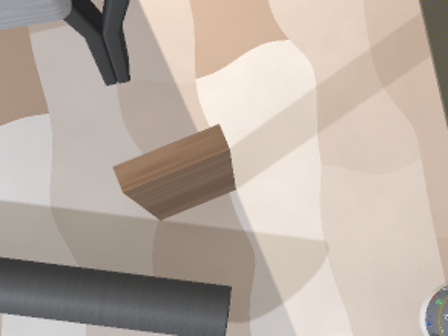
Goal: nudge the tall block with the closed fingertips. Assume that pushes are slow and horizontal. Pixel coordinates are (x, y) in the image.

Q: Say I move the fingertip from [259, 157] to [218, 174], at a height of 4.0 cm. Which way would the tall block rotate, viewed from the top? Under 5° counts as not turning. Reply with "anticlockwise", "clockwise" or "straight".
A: straight
